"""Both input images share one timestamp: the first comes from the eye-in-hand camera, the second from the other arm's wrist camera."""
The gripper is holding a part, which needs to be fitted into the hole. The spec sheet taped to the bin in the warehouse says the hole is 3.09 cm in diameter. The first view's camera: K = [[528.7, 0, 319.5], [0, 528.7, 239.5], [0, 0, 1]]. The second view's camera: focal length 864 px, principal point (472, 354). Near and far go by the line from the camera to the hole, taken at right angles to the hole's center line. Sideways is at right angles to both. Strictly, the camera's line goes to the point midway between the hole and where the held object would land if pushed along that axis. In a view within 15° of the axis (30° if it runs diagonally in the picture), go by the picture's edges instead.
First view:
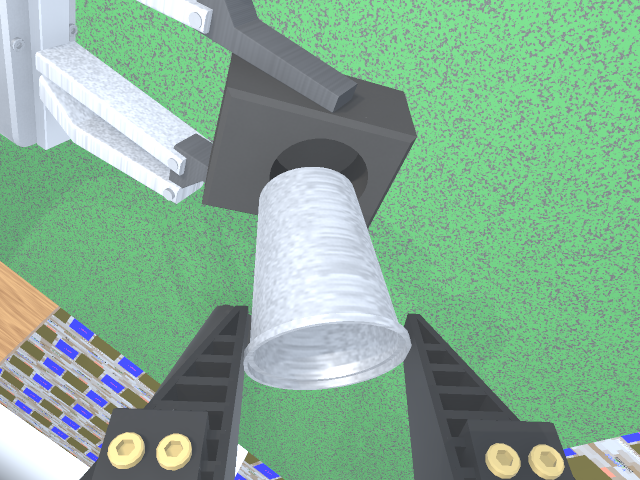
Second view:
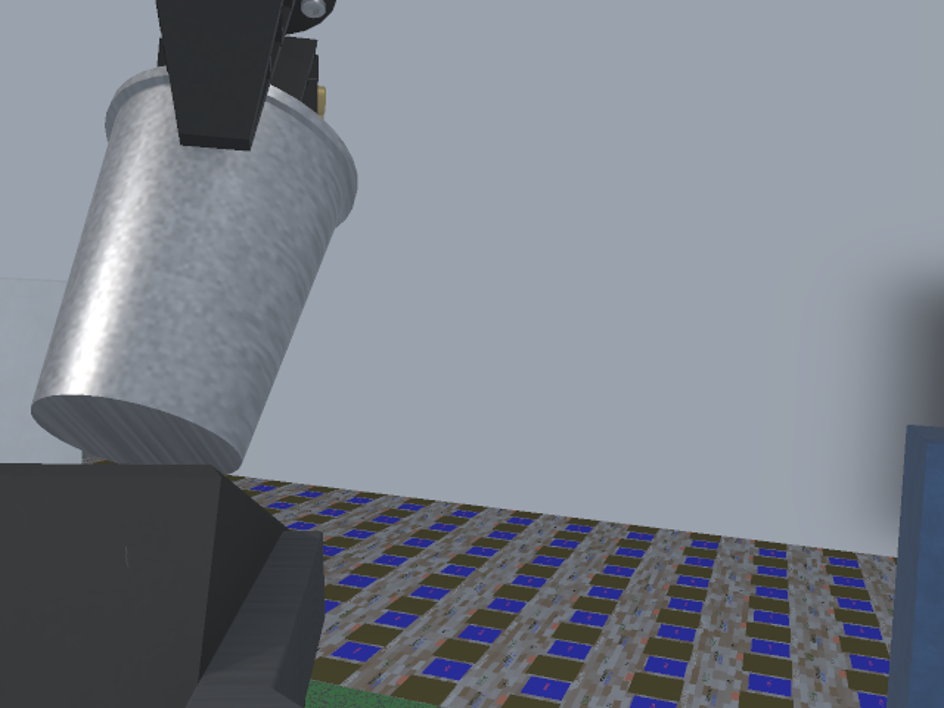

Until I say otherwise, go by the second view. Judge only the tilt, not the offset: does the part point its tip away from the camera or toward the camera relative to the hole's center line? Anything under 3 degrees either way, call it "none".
toward
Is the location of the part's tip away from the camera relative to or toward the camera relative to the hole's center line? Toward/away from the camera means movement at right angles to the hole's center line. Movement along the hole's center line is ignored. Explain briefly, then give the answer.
The second view: tip at (139, 440), hole at (133, 517)
The first view: tip at (307, 199), hole at (318, 179)
Let g be the gap along the axis, d the offset away from the second view's camera, and s the offset to the right in the second view
s ≈ -0.8 mm
In the second view it looks 10.5 mm out along the axis: 0.99 g - 0.16 d = 10.5
In the first view it looks -3.8 mm across the axis (right is positive): 1.0 d + 0.02 s = -3.8
Solving: g = 10.0 mm, d = -3.8 mm
Answer: toward
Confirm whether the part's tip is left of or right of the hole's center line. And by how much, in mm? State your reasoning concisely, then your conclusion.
Tip at (139, 440), hole at (133, 517)
Gap along the axis ≈ 10.0 mm
Pushed straight in, it lands at (128, 512)
Its miss has a component of 6.2 px left
Scale that way ≈ 7.78 px/mm
Offset = 6.2 / 7.78 = 0.8 mm
Answer: left, 0.8 mm
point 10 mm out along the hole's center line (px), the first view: (320, 200)
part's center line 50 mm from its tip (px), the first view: (327, 357)
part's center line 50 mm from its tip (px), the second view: (235, 162)
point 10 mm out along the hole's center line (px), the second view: (144, 447)
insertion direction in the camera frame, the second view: [-0.01, 0.93, -0.35]
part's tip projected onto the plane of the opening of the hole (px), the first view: (306, 178)
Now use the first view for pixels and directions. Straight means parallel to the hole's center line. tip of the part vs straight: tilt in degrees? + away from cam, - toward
-10°
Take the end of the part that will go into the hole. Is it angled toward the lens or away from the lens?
Toward the lens
